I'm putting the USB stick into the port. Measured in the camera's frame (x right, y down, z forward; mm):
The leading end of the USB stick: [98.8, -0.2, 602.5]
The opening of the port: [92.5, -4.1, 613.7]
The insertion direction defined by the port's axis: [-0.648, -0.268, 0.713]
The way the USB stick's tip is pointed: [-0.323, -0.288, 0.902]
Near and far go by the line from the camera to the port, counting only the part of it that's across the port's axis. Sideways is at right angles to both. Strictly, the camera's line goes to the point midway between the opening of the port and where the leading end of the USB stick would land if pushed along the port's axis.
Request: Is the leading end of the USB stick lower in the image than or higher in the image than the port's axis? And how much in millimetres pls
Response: 1.0 mm lower
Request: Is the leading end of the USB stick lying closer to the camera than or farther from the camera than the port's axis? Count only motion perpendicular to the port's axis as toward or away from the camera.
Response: closer
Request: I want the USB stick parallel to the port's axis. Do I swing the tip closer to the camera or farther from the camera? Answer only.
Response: closer
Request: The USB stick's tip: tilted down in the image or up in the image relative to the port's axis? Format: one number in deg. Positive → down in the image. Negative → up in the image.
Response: -7
